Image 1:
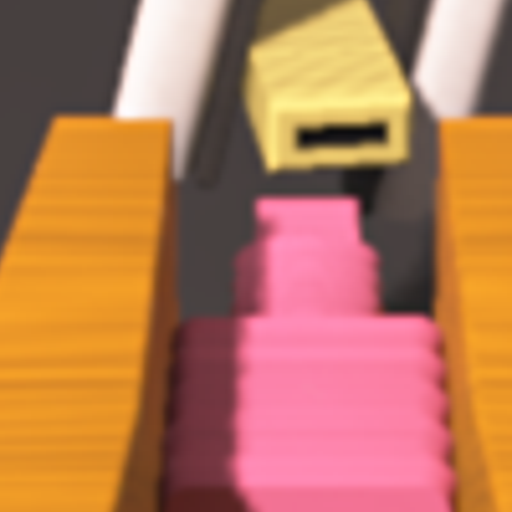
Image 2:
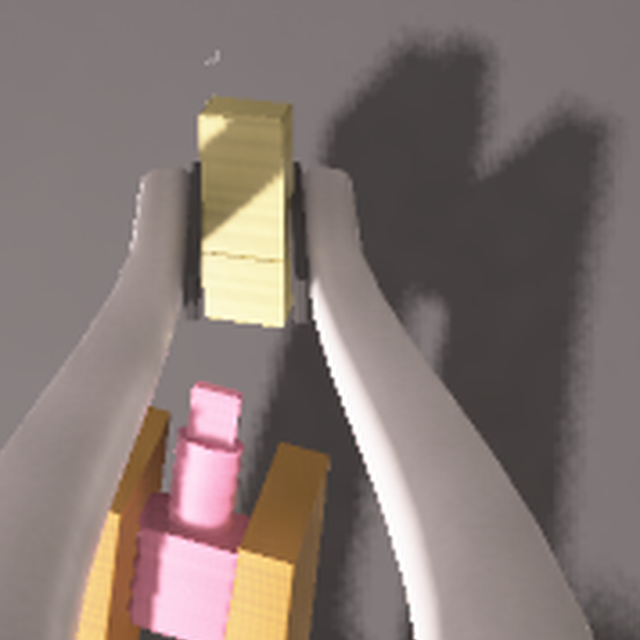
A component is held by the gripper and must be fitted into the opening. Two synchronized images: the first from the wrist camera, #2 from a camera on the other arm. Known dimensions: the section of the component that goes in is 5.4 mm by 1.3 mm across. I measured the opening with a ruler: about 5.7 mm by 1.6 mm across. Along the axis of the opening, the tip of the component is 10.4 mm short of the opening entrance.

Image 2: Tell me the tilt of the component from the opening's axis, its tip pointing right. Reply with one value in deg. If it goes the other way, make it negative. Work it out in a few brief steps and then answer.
Tip at (218,389)
30 mm back along its center line: (188,588)
If it were straight, that would be at (223,598)
The difference has a component of 34.6 px left
At about 8.46 px/mm, that's 34.6 / 8.46 = 4.1 mm
Its rear end leans asin(4.1 / 30) = 8° that way, so its tip points right
=> 8
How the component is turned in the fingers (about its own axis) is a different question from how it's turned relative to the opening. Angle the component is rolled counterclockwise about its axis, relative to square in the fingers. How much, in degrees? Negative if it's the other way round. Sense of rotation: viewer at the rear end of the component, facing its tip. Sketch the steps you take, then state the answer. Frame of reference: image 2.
Across its tip, its midline runs from (194,383) to (242,395)
Square in the fingers, that would run from (194,383) to (242,395)
So it's rolled about 0°
=> 0
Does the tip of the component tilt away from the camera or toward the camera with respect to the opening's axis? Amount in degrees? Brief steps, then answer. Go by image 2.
Tip at (218,389)
30 mm back along its center line: (188,588)
If it were straight, that would be at (223,598)
The difference has a component of 8.8 px away from the camera
At about 6.08 px/mm, that's 8.8 / 6.08 = 1.4 mm
Its rear end leans asin(1.4 / 30) = 3° that way, so its tip points toward the camera
=> 3 deg toward
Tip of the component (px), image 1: (307,209)
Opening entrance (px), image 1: (341,135)
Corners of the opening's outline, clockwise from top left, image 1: (293,125), (389,120), (389,145), (293,151)
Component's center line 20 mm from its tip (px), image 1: (307,380)
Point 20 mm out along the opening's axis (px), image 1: (401,280)
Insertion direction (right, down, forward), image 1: [-0.14, -0.37, 0.92]
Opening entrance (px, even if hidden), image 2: (249,312)
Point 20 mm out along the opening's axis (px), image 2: (251,464)
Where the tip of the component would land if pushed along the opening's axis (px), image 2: (216,308)
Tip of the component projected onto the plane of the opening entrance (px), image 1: (281,138)
